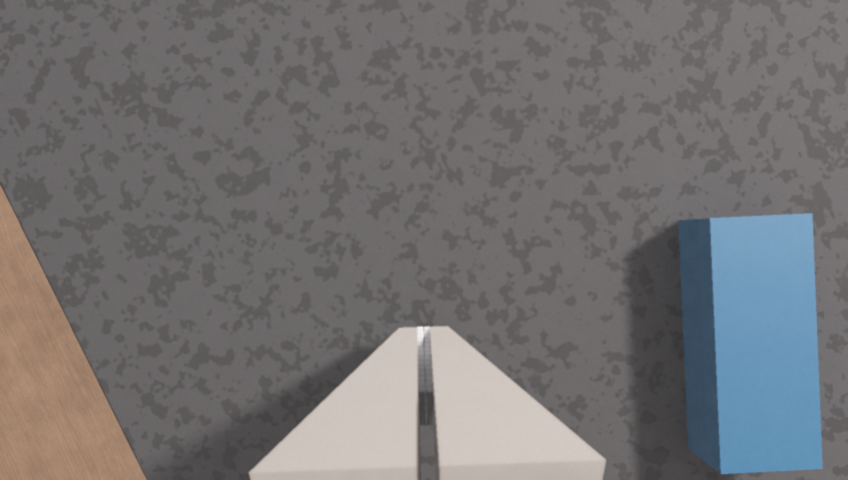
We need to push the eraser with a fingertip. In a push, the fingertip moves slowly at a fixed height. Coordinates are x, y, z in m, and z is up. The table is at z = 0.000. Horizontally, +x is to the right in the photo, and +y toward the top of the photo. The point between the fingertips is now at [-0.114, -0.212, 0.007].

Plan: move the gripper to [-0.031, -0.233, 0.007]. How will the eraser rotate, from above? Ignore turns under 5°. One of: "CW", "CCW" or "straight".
CCW

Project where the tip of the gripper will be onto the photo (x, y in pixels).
[753, 428]

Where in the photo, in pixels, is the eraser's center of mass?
[746, 337]

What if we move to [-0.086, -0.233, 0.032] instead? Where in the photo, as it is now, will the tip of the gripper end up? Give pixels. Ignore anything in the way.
[569, 479]
